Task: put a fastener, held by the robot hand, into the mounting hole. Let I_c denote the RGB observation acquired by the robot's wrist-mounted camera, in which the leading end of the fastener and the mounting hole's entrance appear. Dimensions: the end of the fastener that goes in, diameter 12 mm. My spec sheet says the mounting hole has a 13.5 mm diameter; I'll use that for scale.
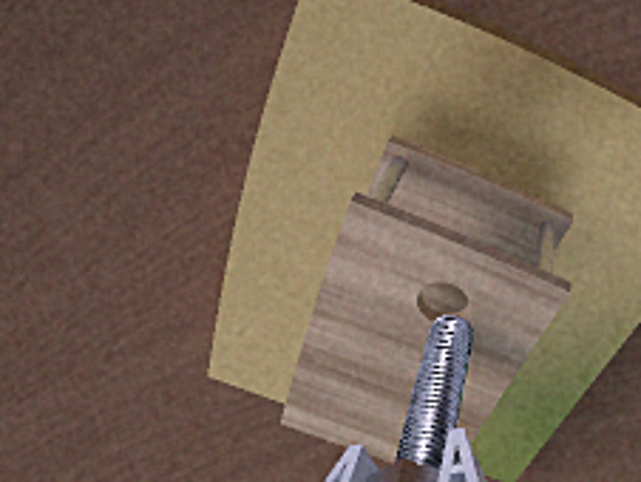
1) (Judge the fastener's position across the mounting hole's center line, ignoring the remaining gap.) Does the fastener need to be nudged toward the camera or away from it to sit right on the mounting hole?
Toward it

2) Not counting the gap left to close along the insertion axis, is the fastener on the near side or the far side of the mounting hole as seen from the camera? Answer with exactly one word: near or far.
far

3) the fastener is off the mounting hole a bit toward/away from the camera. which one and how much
away, 7.2 mm

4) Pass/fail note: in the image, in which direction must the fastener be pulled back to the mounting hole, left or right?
Left

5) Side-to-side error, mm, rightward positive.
4.3 mm
